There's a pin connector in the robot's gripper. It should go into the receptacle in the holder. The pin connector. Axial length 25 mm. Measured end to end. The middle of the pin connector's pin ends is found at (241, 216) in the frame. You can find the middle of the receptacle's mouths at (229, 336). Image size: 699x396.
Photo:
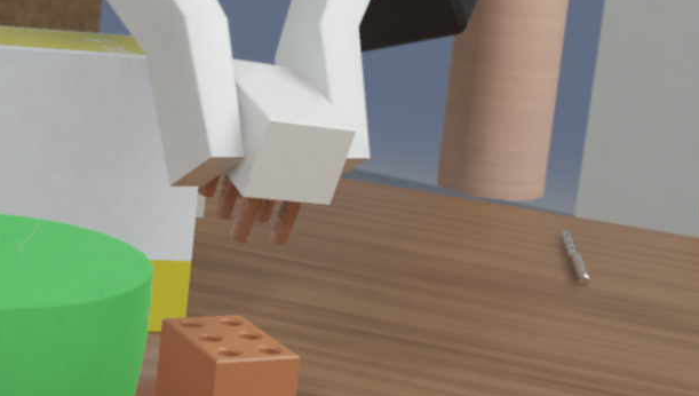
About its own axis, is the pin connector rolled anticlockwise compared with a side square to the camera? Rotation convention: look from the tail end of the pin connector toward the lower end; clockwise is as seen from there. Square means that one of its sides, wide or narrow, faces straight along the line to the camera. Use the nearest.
Yes

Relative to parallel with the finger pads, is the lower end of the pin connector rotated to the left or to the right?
Left

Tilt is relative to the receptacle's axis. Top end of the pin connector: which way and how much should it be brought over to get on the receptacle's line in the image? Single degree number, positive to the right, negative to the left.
-12°

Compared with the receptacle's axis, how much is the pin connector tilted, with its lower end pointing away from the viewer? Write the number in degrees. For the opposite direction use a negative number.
12
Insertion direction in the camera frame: [-0.10, 0.98, 0.16]
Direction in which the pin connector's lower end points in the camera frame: [-0.30, 0.89, 0.36]
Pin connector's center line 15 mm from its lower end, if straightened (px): (249, 134)
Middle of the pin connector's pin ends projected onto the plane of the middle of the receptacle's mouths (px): (228, 336)
